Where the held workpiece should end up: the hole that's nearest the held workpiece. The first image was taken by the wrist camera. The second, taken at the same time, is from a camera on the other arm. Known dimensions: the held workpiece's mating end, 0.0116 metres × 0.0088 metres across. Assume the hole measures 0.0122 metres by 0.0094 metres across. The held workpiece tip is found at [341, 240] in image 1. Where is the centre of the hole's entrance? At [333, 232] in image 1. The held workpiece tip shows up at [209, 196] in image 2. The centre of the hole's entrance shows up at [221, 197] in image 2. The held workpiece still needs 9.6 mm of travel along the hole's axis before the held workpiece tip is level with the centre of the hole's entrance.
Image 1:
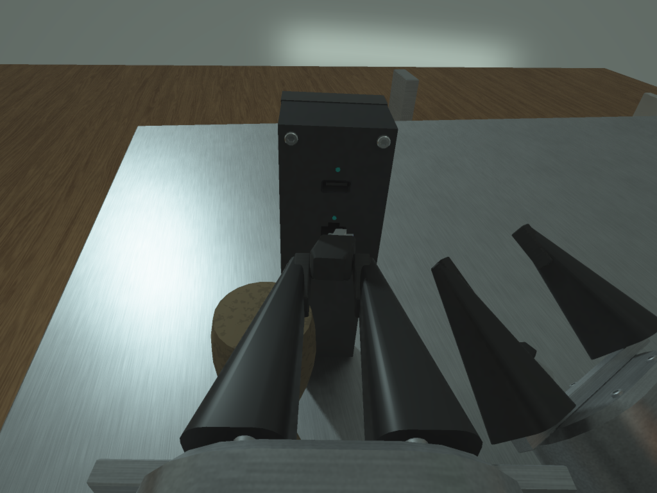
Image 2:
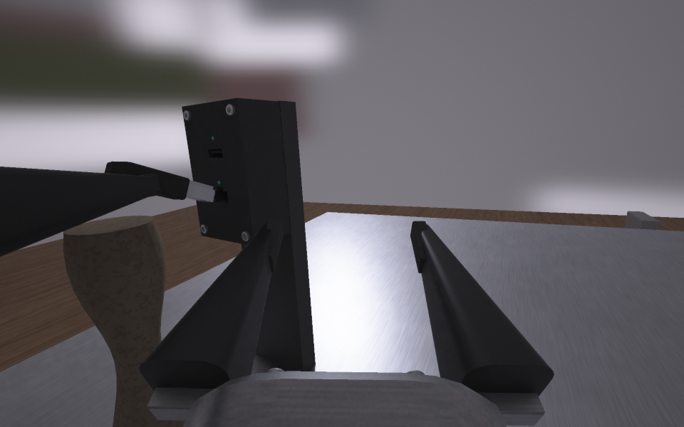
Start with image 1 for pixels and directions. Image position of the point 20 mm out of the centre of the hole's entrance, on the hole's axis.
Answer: [335, 257]

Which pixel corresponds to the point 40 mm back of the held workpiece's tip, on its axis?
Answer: [331, 263]

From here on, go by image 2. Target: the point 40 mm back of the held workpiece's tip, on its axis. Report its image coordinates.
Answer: [128, 175]

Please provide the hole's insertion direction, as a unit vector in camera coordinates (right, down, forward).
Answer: [0.55, -0.22, 0.81]

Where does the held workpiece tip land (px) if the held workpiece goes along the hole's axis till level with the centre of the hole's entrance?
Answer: [224, 193]

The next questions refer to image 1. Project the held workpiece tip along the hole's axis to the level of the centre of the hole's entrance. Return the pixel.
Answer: [339, 228]

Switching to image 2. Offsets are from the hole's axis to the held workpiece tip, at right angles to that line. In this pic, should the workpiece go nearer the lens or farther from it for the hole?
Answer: Farther

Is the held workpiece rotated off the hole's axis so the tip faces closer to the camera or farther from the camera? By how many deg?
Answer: Closer, 6.6°

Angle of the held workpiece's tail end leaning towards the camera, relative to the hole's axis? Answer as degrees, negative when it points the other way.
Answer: -6.6

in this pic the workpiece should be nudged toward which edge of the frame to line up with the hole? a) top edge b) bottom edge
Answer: b

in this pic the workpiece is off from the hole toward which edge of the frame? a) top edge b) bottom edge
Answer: a
